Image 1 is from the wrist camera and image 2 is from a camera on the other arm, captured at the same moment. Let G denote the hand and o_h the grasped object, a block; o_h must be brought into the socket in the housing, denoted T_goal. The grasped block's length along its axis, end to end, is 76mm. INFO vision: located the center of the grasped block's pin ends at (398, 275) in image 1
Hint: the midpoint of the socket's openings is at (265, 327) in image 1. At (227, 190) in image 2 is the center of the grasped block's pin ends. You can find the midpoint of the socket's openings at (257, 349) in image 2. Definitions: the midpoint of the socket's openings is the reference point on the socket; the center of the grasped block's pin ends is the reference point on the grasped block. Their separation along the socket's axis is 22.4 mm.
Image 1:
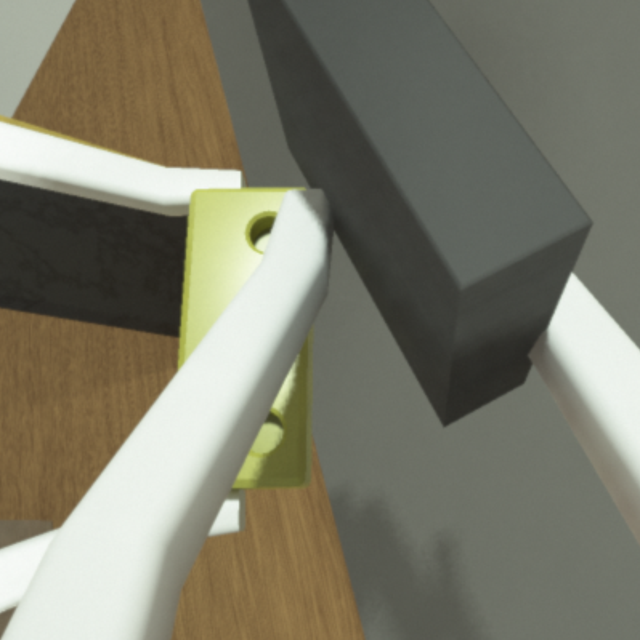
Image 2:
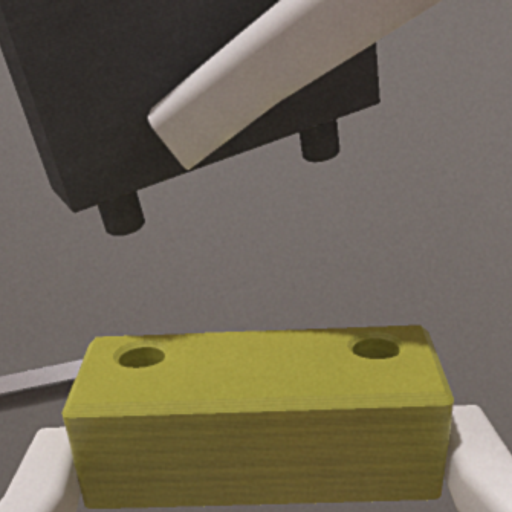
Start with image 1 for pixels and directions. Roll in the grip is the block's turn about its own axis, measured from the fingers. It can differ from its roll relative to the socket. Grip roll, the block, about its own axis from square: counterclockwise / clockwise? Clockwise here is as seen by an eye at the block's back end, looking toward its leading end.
counterclockwise
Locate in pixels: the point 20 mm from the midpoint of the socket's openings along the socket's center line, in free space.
(254, 307)
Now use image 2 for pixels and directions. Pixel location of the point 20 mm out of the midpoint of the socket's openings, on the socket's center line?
(253, 253)
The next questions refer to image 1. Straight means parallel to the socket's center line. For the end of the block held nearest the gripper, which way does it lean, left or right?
left
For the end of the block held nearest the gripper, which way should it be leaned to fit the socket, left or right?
right
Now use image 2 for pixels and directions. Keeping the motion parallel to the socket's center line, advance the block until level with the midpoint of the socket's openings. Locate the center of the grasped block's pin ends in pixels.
(233, 287)
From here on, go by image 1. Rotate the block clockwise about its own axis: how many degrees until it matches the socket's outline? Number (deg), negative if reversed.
+26.5
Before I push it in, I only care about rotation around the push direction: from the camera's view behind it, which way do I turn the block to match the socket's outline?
Clockwise
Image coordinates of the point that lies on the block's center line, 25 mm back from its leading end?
(394, 222)
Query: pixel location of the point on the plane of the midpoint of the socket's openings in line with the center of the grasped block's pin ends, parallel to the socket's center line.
(393, 301)
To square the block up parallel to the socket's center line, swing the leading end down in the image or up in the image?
up
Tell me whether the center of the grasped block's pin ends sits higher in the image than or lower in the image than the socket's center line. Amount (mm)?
higher, 6.7 mm
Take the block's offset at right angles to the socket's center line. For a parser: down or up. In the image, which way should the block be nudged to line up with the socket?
down
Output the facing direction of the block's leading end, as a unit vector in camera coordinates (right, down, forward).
[0.03, 0.46, 0.89]
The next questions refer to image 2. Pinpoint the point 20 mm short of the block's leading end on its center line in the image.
(206, 93)
